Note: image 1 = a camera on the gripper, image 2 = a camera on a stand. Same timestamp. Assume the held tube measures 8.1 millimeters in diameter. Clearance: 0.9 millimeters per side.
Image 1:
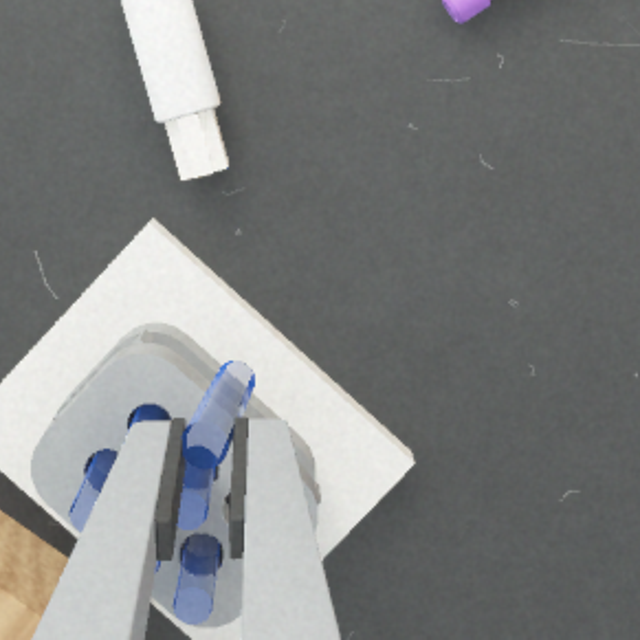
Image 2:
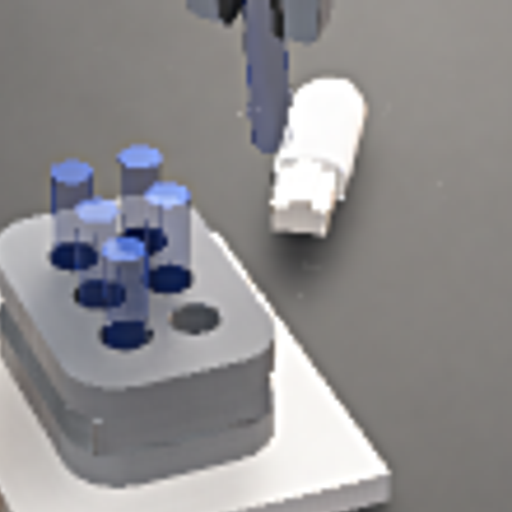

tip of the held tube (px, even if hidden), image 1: (236, 378)
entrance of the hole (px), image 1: (244, 510)
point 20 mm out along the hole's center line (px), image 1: (239, 557)
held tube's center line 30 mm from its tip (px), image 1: (210, 433)
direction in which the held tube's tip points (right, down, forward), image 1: [0.10, -0.03, 0.99]
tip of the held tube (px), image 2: (272, 144)
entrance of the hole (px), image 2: (195, 318)
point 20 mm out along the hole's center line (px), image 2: (194, 231)
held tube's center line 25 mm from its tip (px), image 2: (264, 28)
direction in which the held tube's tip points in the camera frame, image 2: [0.08, 0.81, 0.58]
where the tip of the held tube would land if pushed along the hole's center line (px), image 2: (271, 221)
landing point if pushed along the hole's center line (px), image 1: (240, 349)

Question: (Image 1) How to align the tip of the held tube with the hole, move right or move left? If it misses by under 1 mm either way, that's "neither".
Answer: right

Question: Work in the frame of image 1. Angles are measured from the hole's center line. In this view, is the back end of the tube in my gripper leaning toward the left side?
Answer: Yes

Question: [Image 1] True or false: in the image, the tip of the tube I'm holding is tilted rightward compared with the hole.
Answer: True

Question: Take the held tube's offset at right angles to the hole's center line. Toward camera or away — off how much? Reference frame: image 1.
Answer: 36.4 mm toward the camera.

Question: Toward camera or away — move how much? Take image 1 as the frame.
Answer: 36.4 mm away from the camera.

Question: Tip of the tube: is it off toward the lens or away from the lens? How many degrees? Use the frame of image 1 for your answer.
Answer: Away from the lens, 2°

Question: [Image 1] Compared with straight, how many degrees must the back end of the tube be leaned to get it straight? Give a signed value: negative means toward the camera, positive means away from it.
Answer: +2°

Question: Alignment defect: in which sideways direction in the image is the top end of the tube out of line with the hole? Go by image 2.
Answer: Left

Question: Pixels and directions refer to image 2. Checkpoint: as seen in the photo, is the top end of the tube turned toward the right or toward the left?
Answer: left
